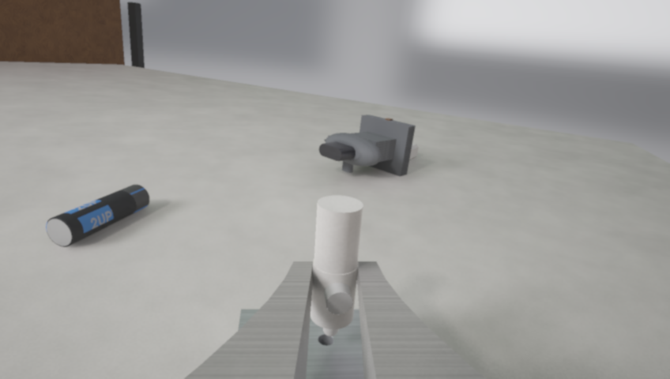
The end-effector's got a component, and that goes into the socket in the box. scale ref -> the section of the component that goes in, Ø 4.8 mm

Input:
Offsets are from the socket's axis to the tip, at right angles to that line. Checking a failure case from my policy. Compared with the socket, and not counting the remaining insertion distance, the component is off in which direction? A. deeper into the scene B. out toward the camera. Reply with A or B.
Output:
B
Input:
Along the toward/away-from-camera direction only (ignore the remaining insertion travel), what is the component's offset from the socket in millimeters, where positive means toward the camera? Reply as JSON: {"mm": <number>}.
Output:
{"mm": 1.8}
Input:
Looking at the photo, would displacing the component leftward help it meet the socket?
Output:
Yes
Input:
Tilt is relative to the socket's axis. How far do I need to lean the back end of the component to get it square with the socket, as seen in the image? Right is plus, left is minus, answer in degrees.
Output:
2°
